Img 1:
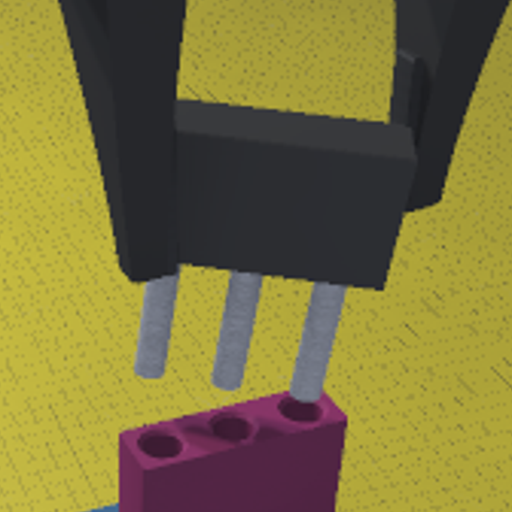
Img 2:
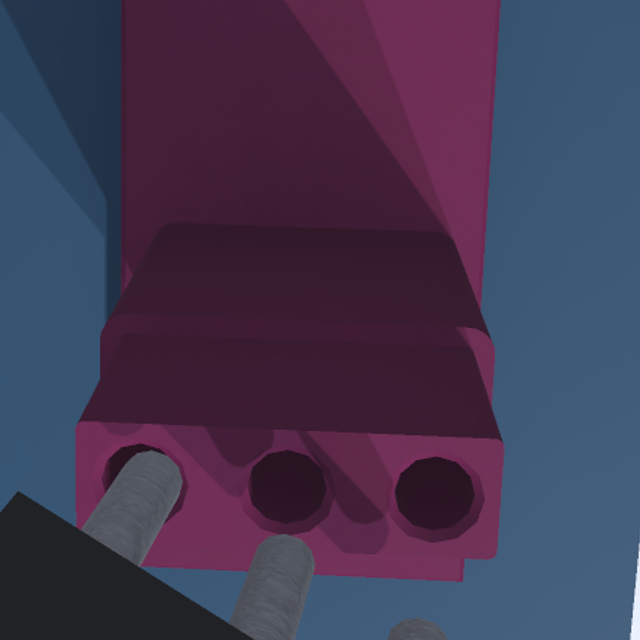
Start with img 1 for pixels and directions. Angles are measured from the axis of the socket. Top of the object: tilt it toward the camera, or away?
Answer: Toward

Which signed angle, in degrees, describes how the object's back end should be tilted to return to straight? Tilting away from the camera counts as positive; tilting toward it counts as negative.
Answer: -3°

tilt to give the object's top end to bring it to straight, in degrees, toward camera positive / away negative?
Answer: +3°

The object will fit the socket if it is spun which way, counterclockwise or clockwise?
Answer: counterclockwise

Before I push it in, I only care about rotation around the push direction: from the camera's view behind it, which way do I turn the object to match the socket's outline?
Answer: Counterclockwise

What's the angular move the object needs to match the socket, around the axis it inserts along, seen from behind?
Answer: 29 degrees counterclockwise

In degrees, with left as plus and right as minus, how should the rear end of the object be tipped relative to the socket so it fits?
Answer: +6°

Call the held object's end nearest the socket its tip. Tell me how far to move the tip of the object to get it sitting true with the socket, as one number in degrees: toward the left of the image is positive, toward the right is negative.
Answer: -6°

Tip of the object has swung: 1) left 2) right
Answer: 1

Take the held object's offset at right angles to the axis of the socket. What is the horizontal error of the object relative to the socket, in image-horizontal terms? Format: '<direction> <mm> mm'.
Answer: left 1.6 mm

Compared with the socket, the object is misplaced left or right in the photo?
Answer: Left

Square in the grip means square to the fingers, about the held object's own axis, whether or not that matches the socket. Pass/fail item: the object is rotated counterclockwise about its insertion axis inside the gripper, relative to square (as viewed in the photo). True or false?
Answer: False

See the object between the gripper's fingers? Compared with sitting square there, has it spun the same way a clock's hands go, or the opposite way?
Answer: It has spun the same way as a clock's hands, by 29°.

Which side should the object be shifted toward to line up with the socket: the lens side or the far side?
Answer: the lens side

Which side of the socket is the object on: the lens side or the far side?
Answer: the far side

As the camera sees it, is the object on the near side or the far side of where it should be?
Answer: the far side
